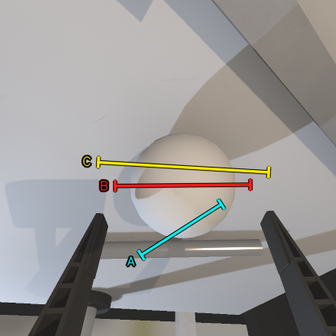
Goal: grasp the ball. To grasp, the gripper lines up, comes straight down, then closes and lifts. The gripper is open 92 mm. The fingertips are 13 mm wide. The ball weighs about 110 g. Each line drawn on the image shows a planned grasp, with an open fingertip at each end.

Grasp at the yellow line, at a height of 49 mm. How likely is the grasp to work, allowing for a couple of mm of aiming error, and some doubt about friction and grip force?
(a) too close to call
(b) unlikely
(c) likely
b
